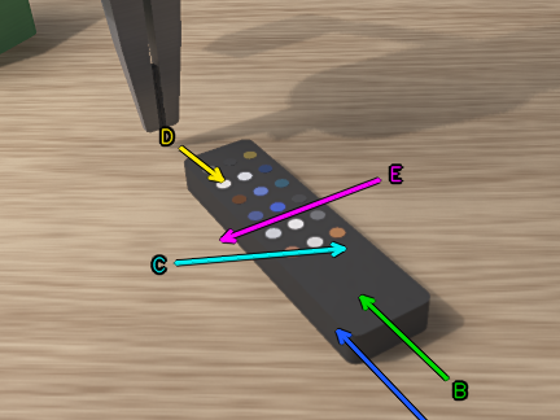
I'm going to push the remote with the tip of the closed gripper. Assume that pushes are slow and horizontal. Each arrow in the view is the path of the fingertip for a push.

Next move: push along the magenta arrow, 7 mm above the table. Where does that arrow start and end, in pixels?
From (378, 180) to (222, 239)

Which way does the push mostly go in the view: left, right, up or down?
left

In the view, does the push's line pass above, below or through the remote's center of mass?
Above it

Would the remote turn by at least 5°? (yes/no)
yes
